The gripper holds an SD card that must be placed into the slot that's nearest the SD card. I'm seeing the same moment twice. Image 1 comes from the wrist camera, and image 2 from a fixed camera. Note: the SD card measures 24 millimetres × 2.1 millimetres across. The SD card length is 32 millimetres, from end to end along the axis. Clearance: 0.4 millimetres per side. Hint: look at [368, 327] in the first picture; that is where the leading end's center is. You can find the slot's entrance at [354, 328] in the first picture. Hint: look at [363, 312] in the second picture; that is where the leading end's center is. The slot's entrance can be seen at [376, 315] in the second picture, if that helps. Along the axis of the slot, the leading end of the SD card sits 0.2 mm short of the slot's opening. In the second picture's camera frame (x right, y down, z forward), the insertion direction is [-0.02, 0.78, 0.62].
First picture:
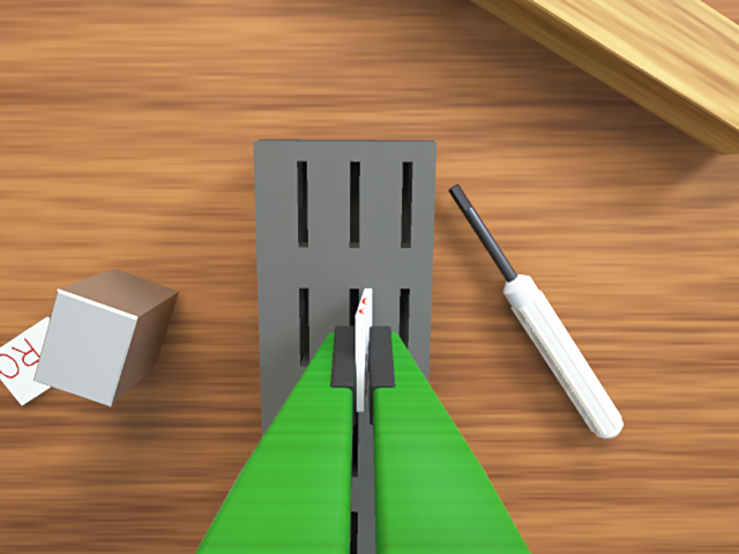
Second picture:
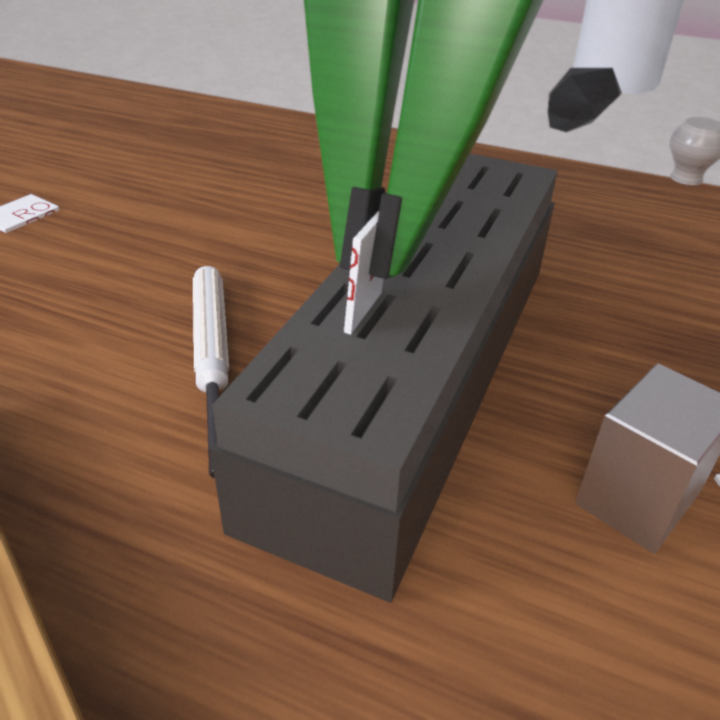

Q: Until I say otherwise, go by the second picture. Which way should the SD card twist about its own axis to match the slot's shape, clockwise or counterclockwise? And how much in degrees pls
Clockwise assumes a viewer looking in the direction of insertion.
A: Clockwise, 0.4°
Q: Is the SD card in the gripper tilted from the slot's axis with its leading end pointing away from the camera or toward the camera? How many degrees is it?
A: Away, 1.6°
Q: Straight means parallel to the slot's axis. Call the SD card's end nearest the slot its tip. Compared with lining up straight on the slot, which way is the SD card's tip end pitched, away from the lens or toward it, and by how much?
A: Away from the lens, 1.6°
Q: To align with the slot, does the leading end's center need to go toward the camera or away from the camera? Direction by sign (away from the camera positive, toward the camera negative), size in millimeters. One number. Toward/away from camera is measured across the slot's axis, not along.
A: -1.3
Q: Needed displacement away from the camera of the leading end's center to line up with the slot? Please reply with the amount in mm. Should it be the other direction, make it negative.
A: -1.3
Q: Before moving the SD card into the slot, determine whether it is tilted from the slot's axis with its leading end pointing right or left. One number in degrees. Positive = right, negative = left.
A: -3.9
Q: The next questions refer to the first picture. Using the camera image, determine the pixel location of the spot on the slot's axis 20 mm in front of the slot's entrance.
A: [352, 350]
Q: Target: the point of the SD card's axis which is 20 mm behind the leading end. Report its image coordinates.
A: [363, 349]
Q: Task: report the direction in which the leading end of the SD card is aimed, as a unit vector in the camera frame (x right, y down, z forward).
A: [0.07, -0.18, 0.98]
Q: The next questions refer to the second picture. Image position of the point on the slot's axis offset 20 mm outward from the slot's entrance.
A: [379, 259]
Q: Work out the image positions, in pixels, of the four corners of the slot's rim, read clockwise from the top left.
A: [387, 294], [396, 296], [364, 339], [355, 337]
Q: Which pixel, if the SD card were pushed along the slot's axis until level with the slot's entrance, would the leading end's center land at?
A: [363, 312]
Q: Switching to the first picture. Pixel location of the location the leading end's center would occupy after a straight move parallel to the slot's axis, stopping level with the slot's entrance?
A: [368, 327]
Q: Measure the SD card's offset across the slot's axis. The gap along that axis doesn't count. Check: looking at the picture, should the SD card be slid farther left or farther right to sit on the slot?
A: Farther left
